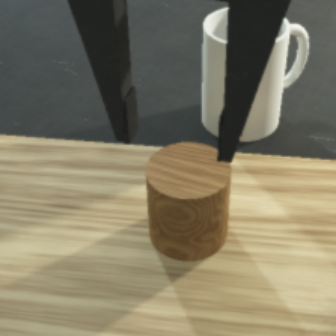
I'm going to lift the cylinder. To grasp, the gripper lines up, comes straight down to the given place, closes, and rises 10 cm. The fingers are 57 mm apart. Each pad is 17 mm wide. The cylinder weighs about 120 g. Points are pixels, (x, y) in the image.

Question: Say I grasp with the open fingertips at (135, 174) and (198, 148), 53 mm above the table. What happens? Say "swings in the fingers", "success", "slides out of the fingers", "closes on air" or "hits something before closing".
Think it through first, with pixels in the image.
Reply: Way in: clear.
The fingers overlap it by 12 mm from their tips.
They meet a corner or a slope.
That's too steep for friction to hold.
Answer: slides out of the fingers
